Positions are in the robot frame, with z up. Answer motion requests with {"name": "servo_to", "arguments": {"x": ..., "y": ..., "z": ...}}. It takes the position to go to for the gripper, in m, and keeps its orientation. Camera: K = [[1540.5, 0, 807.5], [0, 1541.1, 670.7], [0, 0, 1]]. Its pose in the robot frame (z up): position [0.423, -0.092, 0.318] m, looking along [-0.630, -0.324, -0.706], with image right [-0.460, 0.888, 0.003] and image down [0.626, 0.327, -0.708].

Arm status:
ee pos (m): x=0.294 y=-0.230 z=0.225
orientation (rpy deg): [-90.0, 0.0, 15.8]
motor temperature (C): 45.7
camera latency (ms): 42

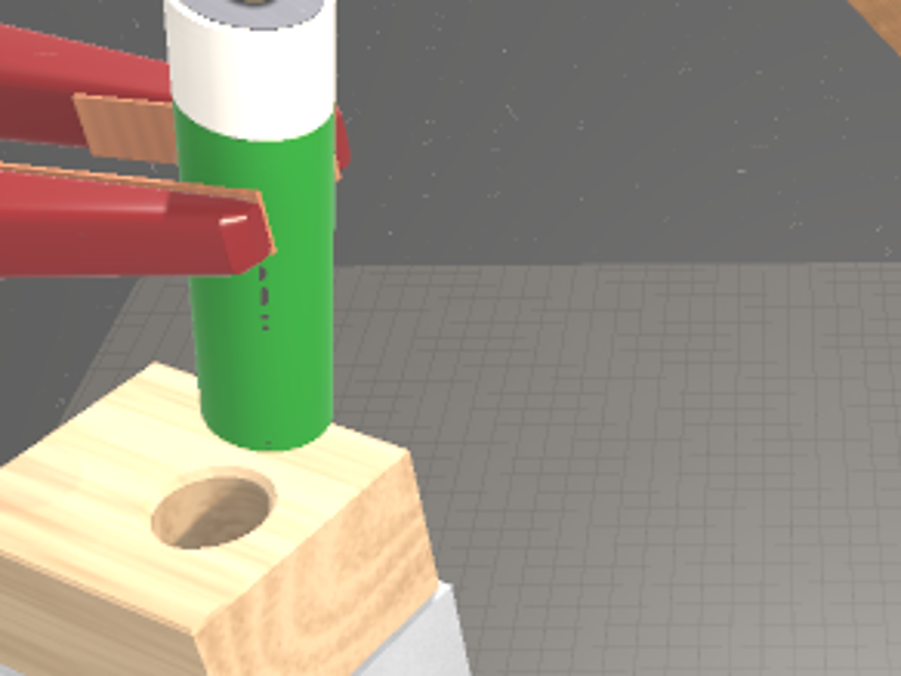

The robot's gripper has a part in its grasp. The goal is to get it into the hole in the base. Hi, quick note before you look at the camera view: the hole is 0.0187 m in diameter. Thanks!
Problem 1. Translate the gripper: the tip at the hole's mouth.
{"name": "servo_to", "arguments": {"x": 0.294, "y": -0.251, "z": 0.199}}
